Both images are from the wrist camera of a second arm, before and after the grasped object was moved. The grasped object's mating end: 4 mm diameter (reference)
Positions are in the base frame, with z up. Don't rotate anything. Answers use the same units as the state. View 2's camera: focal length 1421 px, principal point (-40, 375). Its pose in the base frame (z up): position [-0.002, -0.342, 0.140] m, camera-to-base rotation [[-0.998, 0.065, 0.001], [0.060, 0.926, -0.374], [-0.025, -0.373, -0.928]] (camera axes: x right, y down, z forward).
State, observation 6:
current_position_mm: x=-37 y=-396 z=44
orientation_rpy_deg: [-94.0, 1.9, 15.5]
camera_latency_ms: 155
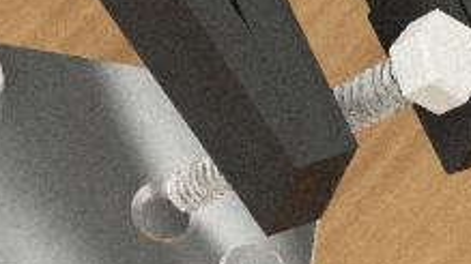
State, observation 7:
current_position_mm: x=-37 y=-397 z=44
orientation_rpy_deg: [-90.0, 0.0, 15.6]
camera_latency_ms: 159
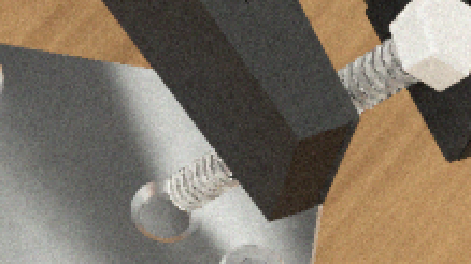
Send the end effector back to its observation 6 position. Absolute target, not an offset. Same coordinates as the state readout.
x=-37 y=-396 z=44
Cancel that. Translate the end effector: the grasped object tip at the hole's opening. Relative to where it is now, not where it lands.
x=1 y=0 z=-3
